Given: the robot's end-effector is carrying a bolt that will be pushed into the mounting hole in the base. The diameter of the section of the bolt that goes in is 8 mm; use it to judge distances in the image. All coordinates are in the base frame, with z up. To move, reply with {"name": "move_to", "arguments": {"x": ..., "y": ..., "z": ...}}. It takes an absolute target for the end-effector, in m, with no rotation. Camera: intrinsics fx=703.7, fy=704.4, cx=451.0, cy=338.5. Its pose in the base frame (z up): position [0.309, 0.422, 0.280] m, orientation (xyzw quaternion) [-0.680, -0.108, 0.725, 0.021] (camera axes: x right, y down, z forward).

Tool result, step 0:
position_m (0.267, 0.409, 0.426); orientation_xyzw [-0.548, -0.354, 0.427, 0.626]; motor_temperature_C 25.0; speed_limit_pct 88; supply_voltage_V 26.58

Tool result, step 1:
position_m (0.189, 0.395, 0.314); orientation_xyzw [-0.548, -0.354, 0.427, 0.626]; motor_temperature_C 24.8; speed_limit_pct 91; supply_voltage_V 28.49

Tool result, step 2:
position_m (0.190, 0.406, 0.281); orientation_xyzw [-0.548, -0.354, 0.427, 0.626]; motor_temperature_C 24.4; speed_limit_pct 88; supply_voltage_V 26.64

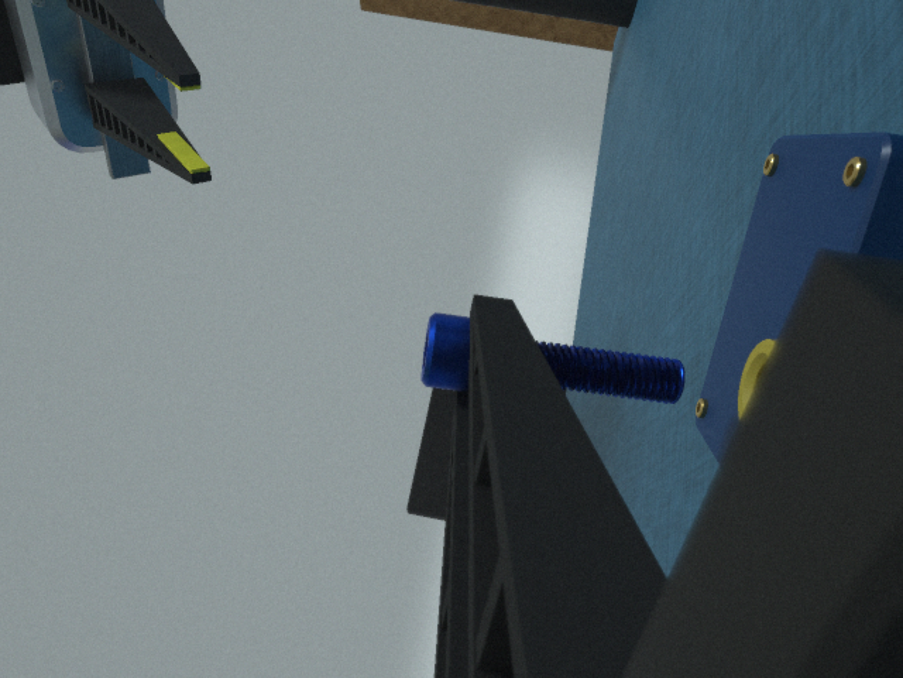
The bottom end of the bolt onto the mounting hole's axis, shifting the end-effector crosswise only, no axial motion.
{"name": "move_to", "arguments": {"x": 0.196, "y": 0.408, "z": 0.281}}
